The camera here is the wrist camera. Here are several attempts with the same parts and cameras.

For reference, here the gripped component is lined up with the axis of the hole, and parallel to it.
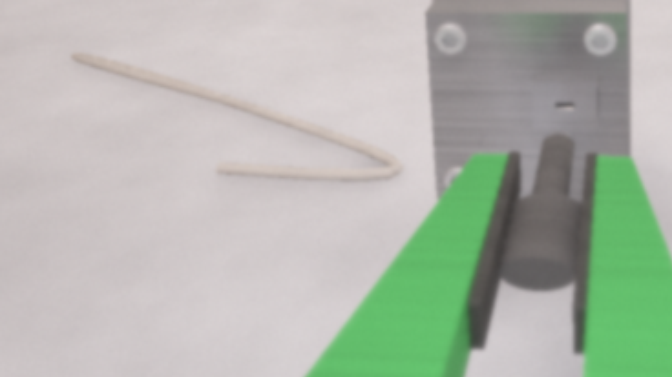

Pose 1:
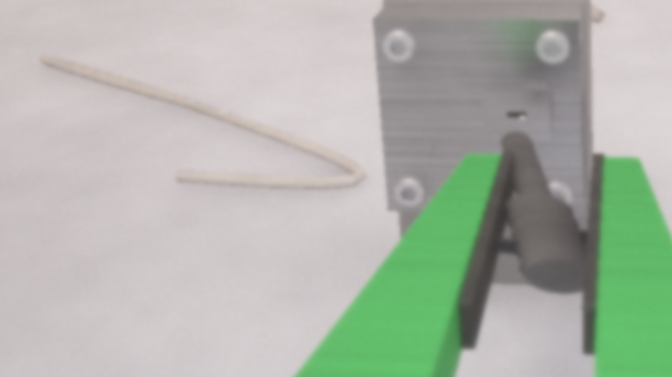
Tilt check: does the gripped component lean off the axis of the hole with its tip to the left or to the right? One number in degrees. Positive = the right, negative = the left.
-16
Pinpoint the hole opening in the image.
(516, 114)
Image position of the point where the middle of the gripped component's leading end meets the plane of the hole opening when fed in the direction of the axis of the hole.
(516, 114)
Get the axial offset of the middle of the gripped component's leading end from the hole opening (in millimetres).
7

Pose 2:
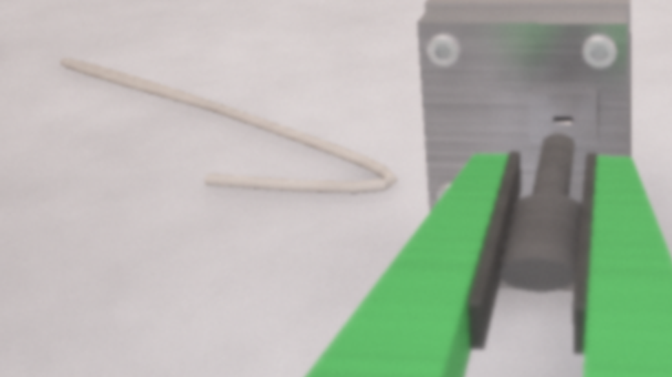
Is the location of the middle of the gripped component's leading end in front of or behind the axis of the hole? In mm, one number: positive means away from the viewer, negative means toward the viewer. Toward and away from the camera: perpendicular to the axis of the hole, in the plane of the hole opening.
0
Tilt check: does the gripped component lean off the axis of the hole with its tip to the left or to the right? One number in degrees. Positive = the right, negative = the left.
0
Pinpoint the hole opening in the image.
(562, 119)
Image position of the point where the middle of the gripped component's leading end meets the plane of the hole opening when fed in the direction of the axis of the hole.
(562, 120)
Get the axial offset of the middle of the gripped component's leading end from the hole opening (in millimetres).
5

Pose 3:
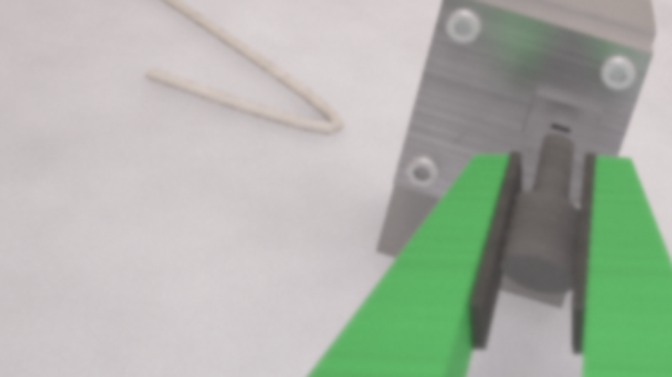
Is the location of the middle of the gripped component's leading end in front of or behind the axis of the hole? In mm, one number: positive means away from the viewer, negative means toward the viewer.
0
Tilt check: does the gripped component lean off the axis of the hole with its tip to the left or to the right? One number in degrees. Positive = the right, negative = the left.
+1
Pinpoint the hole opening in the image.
(560, 128)
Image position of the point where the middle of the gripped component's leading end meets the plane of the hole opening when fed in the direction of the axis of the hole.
(560, 129)
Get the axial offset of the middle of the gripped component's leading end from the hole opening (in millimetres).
1
